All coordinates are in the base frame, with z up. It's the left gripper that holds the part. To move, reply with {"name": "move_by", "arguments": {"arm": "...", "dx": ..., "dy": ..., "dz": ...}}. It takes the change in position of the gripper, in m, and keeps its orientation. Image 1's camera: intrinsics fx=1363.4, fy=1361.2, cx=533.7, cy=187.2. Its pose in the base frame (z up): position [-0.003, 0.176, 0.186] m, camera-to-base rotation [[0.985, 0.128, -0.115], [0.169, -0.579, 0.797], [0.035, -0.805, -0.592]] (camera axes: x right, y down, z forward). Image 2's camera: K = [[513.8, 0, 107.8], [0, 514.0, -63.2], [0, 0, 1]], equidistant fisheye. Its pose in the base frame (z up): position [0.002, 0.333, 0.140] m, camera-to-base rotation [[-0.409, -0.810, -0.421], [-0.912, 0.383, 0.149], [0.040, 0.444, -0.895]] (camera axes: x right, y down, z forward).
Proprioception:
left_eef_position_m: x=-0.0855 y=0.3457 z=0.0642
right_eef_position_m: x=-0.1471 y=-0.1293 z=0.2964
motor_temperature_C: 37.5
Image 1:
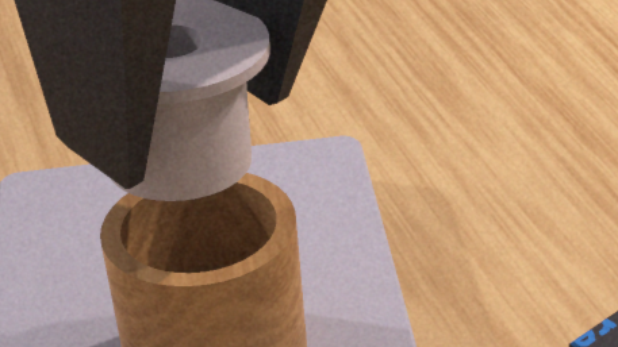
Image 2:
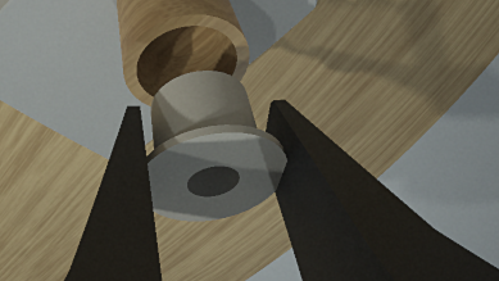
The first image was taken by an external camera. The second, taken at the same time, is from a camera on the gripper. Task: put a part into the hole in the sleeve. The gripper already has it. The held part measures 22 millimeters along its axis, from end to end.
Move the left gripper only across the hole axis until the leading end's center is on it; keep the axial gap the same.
{"name": "move_by", "arguments": {"arm": "left", "dx": 0.0016, "dy": 0.0002, "dz": 0.0000}}

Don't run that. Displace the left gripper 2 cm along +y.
{"name": "move_by", "arguments": {"arm": "left", "dx": 0.0000, "dy": 0.0200, "dz": 0.0000}}
